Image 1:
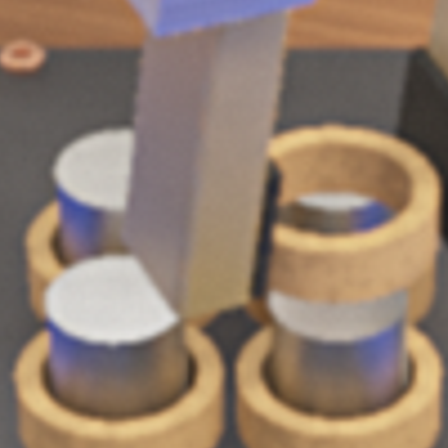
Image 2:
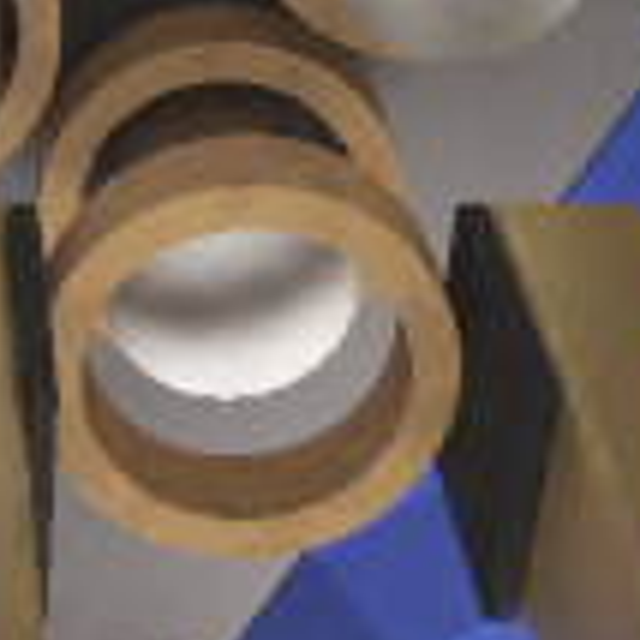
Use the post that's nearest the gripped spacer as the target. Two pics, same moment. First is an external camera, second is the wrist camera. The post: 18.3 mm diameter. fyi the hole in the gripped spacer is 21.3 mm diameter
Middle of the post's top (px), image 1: (338, 298)
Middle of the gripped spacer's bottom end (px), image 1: (333, 241)
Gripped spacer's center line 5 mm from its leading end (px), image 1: (333, 211)
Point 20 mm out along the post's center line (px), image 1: (338, 176)
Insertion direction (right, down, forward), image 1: [-0.05, 0.78, 0.62]
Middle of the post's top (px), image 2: (229, 283)
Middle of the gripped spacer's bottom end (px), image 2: (237, 319)
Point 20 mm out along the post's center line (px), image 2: (247, 420)
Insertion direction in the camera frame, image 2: [0.07, -0.47, 0.88]
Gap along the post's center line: 8 mm
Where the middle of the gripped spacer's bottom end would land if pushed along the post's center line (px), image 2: (230, 266)
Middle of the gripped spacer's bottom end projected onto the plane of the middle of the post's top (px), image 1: (333, 292)

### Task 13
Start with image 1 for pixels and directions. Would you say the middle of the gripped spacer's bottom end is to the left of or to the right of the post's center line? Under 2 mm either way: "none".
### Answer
none

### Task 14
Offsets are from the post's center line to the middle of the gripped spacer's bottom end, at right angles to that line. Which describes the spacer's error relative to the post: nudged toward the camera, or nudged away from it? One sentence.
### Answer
It's nudged away from the camera.

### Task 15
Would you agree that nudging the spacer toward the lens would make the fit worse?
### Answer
No
